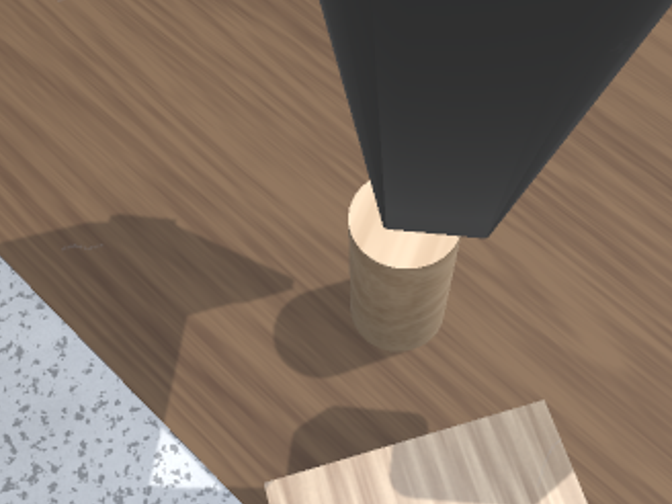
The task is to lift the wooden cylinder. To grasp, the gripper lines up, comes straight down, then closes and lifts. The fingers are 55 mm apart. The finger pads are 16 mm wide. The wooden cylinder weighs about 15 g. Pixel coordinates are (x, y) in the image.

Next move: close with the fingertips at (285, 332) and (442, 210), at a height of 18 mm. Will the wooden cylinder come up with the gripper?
Yes
